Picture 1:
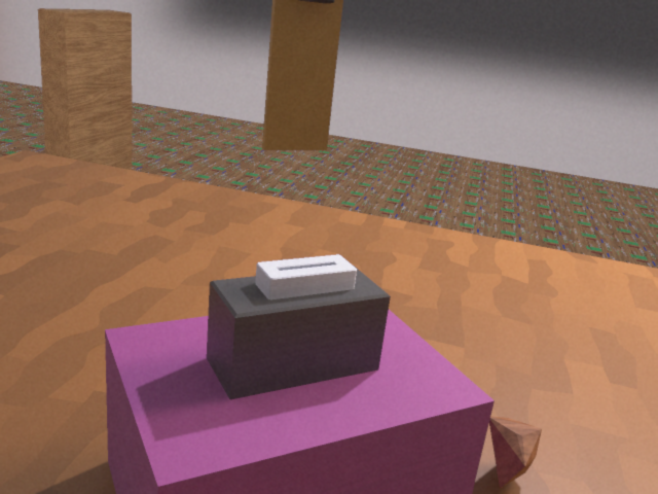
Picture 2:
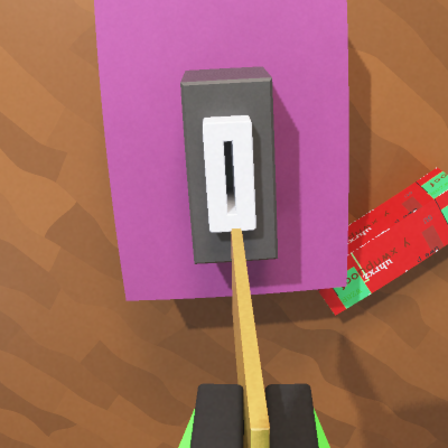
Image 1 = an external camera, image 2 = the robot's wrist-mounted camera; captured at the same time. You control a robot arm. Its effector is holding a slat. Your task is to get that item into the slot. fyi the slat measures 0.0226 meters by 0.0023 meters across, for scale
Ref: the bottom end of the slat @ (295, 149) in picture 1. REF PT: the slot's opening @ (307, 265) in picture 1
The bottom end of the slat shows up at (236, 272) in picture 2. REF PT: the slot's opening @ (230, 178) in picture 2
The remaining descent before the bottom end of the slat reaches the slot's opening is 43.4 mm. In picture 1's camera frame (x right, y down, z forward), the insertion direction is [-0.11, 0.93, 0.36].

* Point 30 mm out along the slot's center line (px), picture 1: (315, 187)
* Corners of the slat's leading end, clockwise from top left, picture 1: (262, 148), (324, 149), (327, 150), (264, 150)
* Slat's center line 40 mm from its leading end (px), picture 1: (306, 24)
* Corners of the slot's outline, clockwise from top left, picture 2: (223, 141), (232, 141), (236, 214), (227, 214)
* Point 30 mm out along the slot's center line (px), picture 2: (234, 215)
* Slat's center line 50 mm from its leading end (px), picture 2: (252, 420)
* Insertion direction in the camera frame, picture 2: [-0.07, -0.22, 0.97]
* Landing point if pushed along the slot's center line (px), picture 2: (230, 206)
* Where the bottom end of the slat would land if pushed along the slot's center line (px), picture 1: (284, 267)

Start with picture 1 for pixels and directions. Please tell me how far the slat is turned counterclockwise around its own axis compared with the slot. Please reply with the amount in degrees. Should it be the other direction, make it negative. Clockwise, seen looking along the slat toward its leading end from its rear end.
-2.3

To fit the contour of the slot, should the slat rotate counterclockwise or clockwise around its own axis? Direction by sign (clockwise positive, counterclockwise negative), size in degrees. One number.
-2.3

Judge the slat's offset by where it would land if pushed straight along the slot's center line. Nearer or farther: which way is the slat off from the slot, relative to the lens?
Nearer

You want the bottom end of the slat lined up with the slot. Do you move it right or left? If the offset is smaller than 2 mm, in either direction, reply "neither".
Right
